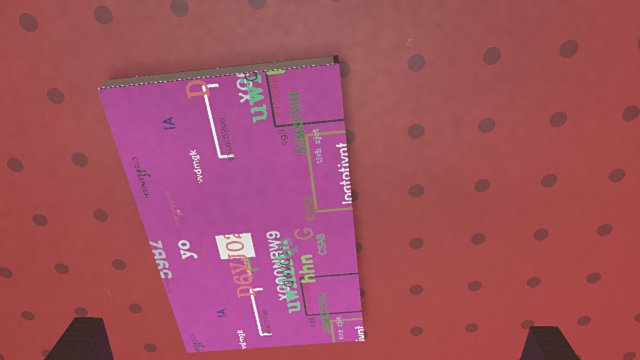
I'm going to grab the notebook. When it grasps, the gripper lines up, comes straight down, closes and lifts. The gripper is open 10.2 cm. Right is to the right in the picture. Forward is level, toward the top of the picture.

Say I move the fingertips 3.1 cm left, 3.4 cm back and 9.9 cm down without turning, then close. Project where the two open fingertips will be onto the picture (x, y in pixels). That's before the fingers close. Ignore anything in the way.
(140, 226) and (364, 231)

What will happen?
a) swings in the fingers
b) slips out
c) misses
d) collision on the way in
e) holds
e
